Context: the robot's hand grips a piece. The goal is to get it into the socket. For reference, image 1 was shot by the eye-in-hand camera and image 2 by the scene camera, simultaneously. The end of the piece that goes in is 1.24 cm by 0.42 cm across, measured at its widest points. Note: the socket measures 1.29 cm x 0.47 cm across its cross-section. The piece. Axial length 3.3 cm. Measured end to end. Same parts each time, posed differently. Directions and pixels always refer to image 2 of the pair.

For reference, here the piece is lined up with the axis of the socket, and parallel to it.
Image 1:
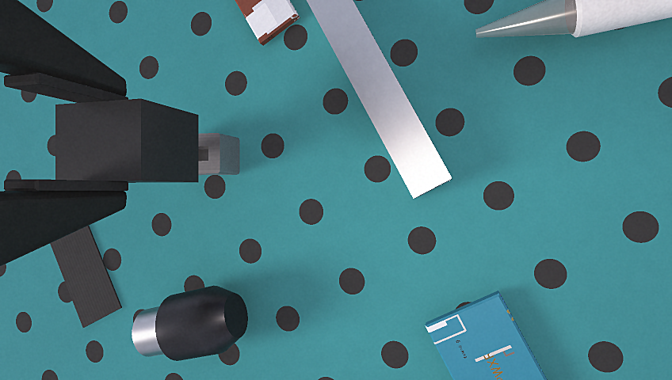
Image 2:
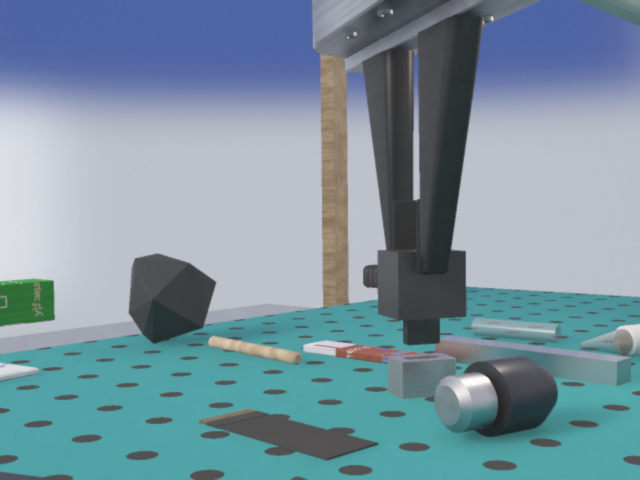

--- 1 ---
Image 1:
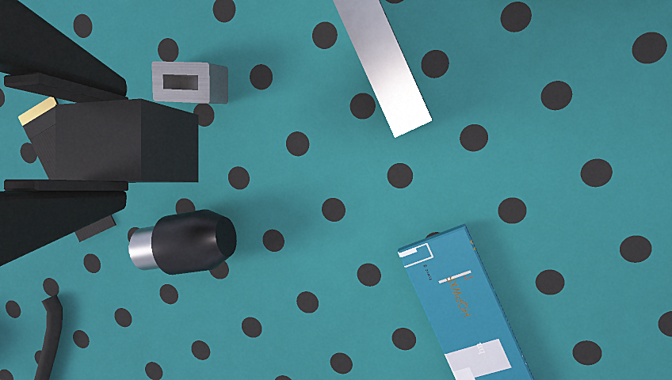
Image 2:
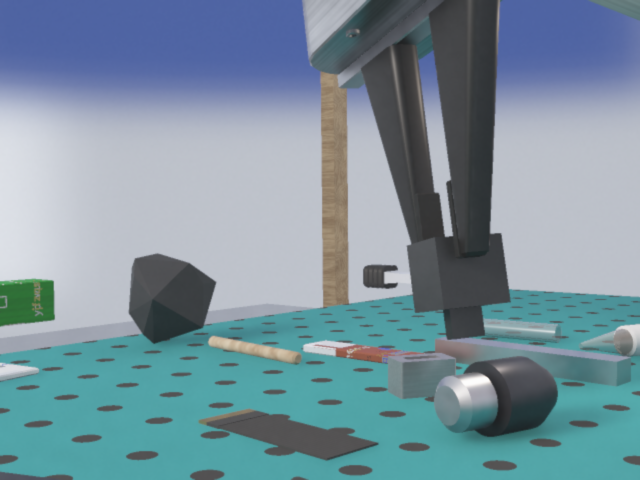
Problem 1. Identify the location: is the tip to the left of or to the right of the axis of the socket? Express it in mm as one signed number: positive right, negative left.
15.2
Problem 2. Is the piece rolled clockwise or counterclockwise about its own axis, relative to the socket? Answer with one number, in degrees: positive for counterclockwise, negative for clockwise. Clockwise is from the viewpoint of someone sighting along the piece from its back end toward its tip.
5
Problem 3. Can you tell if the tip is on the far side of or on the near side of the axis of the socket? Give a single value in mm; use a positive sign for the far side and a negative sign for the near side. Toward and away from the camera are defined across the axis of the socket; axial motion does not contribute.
-17.0
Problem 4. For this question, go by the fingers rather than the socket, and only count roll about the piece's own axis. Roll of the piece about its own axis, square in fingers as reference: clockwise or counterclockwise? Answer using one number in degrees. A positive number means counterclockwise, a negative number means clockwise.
0
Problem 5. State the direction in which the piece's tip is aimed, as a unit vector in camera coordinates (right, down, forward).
[0.11, 0.99, -0.11]
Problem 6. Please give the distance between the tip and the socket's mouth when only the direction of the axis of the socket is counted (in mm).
9.8

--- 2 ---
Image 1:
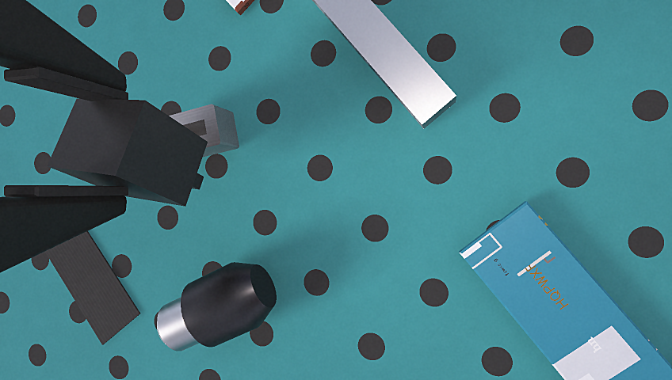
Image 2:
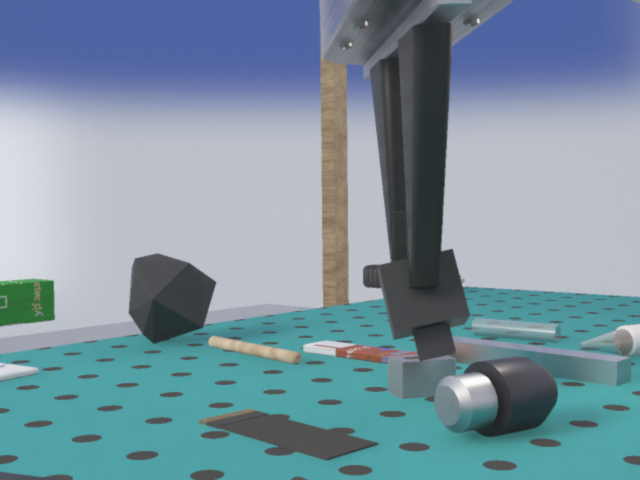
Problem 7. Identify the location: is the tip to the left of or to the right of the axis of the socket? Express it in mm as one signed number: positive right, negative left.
5.5
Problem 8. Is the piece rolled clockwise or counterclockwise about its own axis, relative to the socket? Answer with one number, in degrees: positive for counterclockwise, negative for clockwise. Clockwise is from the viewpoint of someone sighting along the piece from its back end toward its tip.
-20
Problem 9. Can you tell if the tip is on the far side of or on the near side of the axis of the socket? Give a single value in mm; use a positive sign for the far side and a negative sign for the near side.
-15.0
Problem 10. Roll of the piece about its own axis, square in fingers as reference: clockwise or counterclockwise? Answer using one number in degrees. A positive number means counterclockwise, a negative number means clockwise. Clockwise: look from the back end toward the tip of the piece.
-7
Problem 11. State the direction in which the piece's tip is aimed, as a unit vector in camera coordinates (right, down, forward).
[0.20, 0.94, -0.27]
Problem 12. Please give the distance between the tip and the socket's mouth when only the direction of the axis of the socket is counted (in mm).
2.9

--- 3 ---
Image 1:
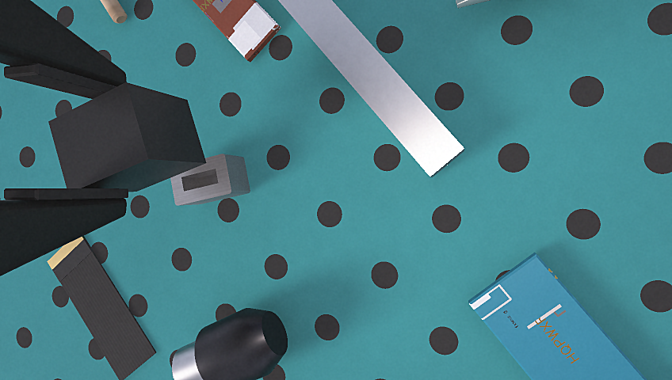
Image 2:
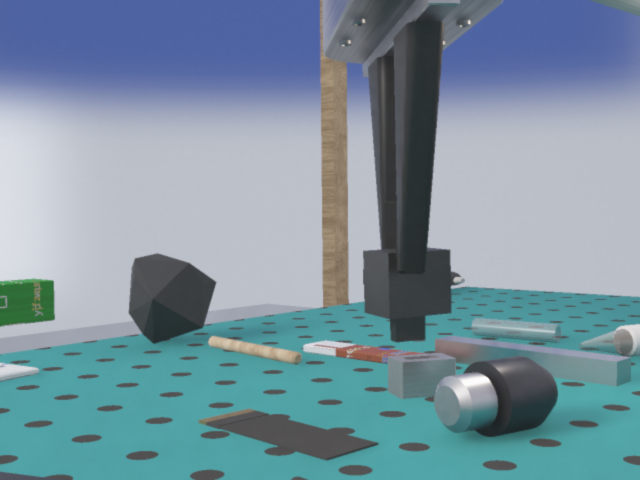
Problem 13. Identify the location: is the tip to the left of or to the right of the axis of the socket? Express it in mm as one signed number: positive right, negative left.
-4.8
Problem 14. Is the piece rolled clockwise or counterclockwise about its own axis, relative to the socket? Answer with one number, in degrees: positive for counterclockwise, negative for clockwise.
7
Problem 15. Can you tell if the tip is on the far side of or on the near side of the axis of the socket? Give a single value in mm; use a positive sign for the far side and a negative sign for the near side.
8.8
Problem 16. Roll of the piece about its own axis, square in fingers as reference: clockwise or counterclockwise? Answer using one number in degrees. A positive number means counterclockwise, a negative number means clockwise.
18
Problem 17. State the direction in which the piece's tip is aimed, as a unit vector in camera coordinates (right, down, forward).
[0.03, 1.00, 0.05]
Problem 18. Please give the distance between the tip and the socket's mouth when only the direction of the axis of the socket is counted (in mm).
4.7

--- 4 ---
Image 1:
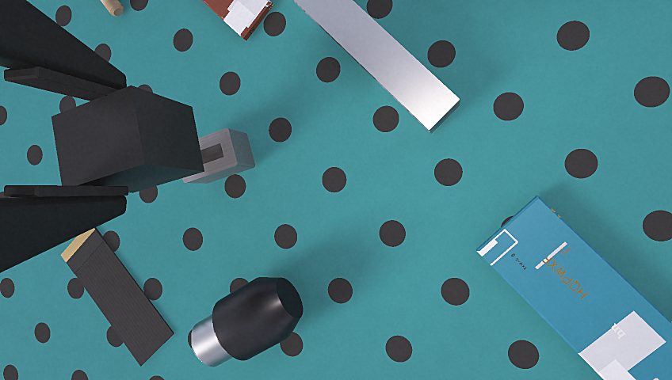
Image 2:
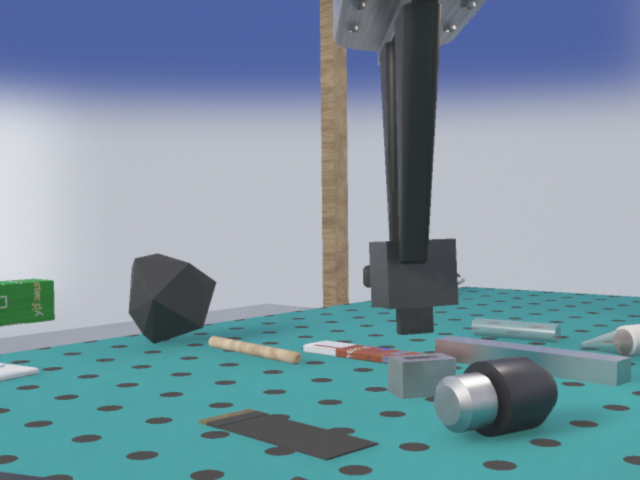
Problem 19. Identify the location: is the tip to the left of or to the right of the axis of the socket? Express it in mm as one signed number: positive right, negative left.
-2.1
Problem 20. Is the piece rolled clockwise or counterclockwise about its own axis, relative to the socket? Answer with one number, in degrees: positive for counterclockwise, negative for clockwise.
-2
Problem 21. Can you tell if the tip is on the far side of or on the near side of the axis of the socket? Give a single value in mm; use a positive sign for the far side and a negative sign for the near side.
-0.5
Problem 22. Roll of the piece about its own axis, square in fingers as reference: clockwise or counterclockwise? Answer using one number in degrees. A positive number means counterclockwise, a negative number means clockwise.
14
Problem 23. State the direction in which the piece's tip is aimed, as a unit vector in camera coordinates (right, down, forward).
[0.04, 1.00, 0.00]
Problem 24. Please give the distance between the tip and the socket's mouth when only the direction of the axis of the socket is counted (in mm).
8.6
